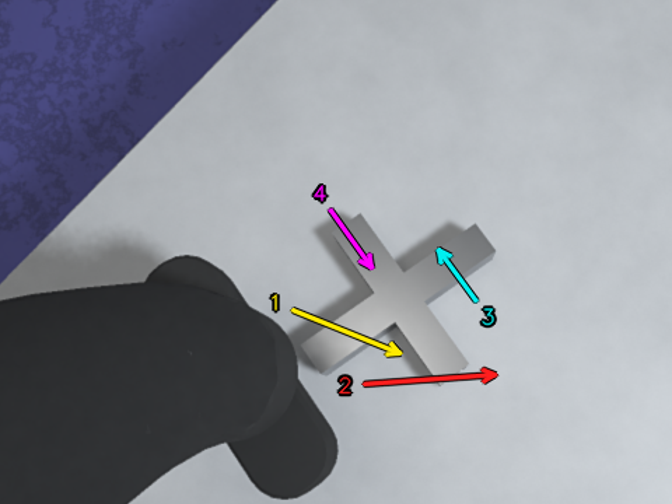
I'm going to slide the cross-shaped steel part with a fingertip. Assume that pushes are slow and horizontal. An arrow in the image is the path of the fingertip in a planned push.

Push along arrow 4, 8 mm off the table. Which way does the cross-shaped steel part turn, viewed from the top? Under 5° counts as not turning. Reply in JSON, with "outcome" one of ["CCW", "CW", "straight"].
{"outcome": "straight"}
